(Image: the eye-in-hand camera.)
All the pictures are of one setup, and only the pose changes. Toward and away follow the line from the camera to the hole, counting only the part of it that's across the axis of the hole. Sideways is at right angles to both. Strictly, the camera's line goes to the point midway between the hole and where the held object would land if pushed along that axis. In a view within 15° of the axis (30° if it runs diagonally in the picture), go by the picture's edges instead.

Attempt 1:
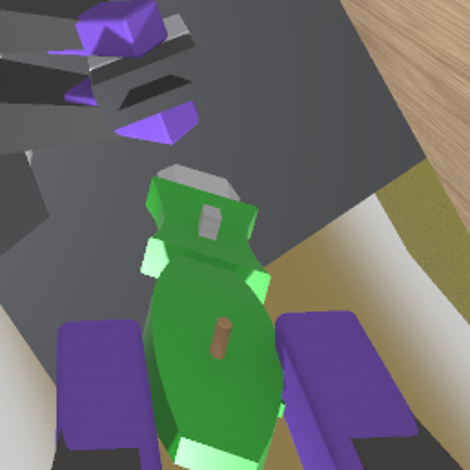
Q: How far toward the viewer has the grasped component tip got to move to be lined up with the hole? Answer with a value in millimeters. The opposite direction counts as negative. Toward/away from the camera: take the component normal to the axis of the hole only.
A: 3
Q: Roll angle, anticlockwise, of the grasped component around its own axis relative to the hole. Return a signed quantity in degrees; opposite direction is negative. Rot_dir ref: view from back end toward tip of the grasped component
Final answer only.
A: -34
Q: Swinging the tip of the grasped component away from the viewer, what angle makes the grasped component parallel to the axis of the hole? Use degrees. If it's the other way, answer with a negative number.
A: 0

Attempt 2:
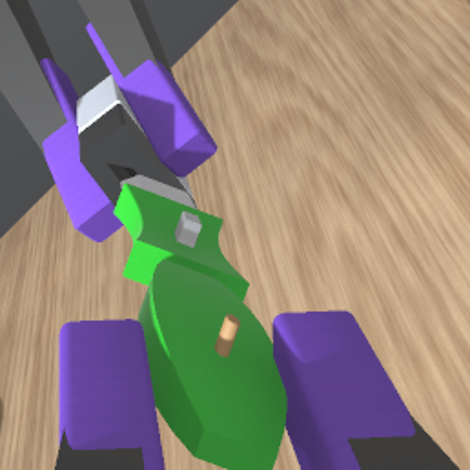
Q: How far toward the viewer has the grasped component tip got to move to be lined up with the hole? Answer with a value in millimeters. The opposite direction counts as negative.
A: -4
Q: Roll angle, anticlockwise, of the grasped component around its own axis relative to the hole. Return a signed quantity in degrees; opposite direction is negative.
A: 32
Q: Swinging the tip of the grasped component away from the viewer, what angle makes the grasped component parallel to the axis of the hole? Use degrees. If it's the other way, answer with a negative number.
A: 0

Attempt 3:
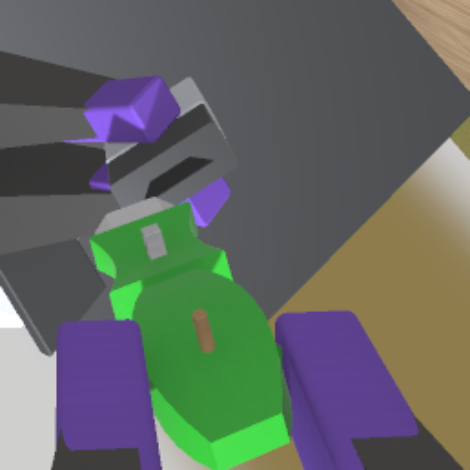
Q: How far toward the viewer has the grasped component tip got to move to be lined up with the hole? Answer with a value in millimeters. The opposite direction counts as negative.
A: -7
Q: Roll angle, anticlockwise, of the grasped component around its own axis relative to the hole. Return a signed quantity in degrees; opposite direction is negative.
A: -17
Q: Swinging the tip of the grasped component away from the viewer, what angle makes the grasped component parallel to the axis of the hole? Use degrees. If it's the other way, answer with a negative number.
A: -3

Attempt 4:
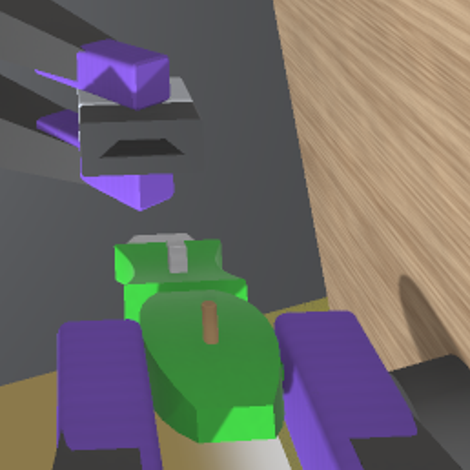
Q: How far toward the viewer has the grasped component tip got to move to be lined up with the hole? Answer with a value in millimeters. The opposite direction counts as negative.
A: 5
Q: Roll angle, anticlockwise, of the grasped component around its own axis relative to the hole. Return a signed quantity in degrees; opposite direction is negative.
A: 0
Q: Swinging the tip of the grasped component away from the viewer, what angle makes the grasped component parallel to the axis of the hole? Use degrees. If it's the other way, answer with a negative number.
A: -9

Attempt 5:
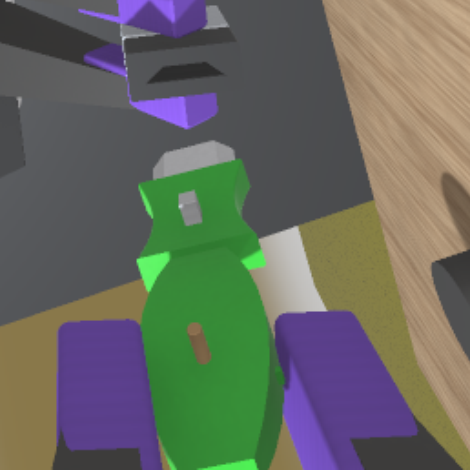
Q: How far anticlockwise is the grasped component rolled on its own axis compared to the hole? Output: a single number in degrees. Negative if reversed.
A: 11
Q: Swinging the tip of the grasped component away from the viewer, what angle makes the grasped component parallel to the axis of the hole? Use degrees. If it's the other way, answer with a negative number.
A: 5

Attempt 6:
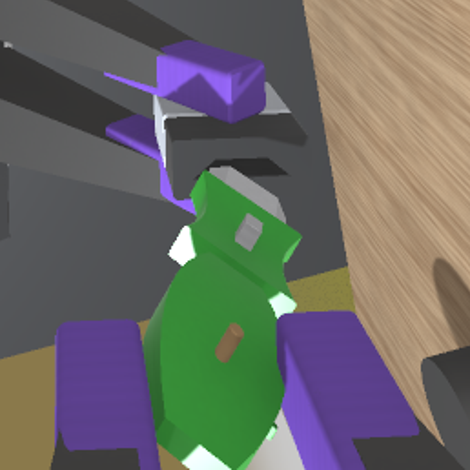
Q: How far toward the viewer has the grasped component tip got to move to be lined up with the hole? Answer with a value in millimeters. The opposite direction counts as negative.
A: 0
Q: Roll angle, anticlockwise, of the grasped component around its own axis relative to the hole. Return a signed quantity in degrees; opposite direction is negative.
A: -29
